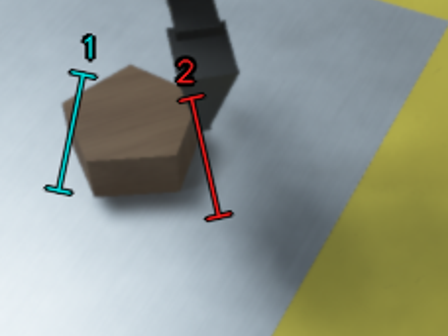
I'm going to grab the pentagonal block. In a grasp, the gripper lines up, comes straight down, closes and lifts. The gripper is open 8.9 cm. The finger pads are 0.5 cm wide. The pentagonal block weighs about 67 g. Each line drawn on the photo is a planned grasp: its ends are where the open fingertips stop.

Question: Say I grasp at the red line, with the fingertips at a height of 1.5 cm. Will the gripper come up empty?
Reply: Yes
